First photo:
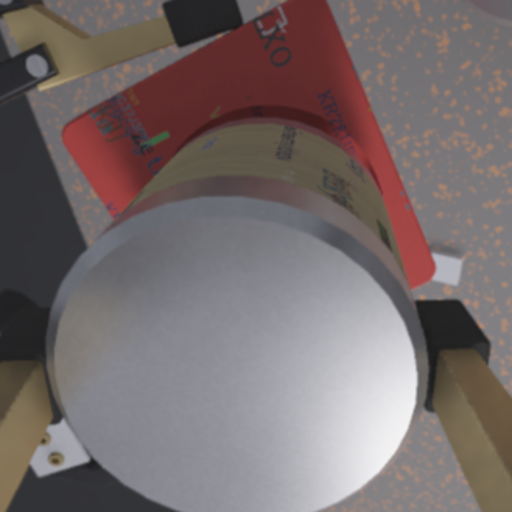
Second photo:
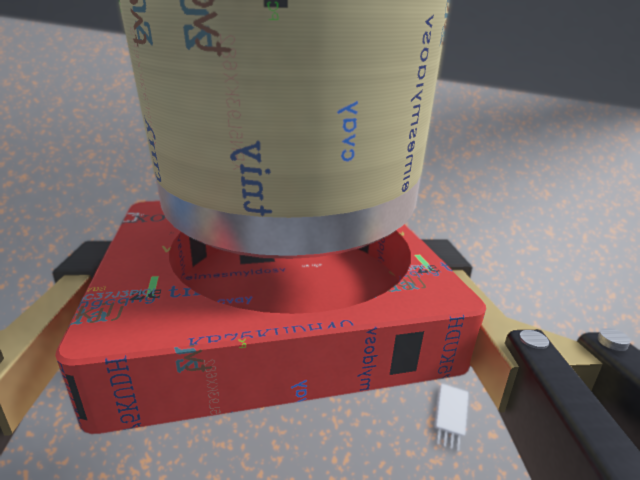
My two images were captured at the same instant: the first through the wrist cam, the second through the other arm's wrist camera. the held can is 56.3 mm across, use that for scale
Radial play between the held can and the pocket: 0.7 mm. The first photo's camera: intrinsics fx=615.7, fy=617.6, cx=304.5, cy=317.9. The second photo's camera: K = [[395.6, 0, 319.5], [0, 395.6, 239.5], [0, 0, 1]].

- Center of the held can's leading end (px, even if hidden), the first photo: (268, 241)
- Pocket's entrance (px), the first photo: (271, 225)
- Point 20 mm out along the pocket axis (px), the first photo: (271, 254)
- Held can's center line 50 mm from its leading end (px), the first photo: (244, 349)
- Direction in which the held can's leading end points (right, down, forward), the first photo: [0.03, -0.46, 0.89]
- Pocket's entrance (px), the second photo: (292, 242)
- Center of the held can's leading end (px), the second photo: (291, 196)
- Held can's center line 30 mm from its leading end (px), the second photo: (289, 53)
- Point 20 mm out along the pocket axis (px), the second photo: (293, 162)
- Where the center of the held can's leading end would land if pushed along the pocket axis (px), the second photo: (291, 242)
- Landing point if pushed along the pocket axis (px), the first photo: (268, 223)
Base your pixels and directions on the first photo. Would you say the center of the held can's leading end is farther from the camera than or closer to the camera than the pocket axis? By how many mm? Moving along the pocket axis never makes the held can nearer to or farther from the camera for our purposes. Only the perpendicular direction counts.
Closer, 0.3 mm
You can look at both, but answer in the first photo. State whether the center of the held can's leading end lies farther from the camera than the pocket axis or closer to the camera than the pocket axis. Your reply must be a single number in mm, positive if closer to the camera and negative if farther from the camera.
0.3
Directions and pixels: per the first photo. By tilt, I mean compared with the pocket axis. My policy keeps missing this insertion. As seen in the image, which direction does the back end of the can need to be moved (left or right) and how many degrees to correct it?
Right, 5 degrees
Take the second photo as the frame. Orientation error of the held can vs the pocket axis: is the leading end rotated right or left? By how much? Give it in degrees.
Right, 1°
